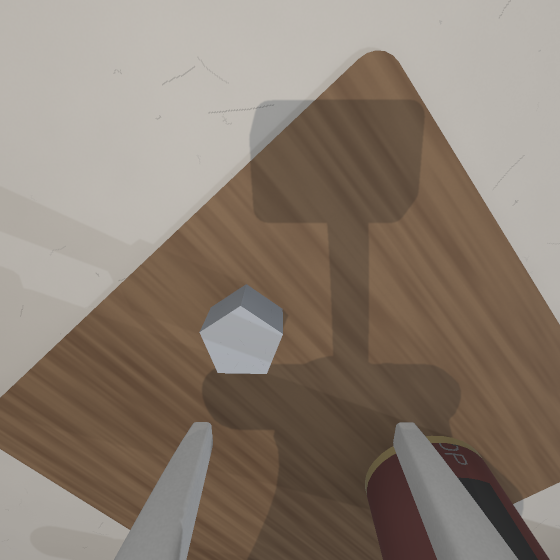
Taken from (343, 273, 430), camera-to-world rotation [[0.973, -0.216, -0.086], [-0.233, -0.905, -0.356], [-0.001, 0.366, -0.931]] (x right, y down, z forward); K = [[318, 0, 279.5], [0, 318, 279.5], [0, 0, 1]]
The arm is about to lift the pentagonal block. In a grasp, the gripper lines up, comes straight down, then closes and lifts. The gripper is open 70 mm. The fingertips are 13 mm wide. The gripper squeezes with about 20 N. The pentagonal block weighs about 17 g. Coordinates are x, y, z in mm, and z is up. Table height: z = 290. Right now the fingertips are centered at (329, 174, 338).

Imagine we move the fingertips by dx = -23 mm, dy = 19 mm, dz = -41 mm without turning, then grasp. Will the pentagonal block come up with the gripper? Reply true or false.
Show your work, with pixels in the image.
Open fingertips: (172, 344) and (315, 344)
Their height above the table: 6 mm
Way in: clear.
The fingers overlap it by 17 mm from their tips.
Width at the pads: 26 mm
Once gripped, the pads press on it about 20° from head-on.
Weight: about 17 g
Center of mass: (244, 330), 12 mm horizontally from the middle of where it's gripped
The pads can hold that.
Answer: true

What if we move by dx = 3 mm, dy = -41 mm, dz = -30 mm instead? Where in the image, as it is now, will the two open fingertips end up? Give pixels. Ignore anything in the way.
(253, 442) and (388, 442)
